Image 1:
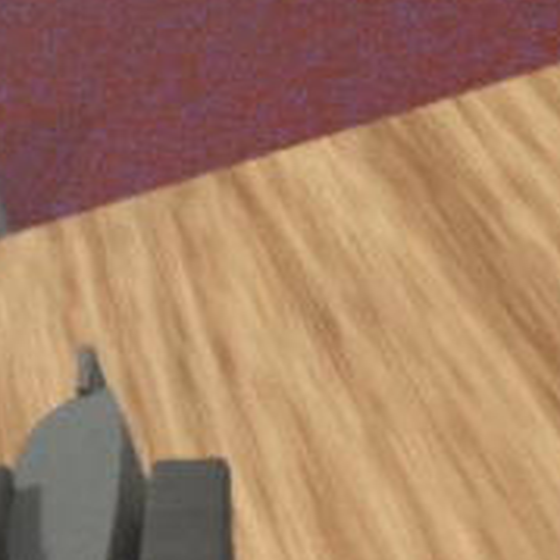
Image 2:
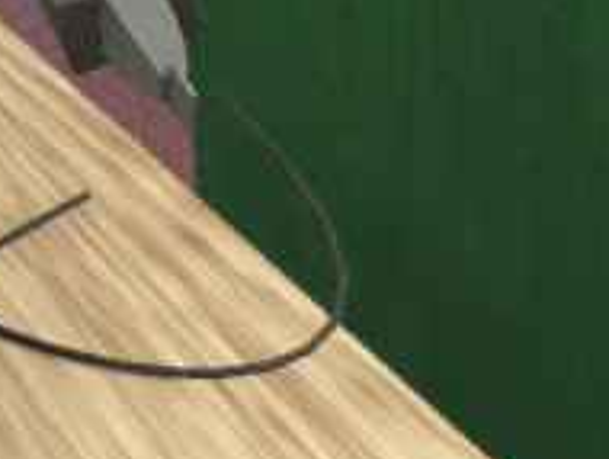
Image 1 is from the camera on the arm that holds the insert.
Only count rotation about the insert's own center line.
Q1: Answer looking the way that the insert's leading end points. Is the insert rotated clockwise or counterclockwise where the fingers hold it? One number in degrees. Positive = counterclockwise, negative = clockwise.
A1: +15

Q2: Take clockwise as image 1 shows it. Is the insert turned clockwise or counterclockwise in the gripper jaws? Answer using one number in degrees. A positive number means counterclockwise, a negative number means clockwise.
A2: +15
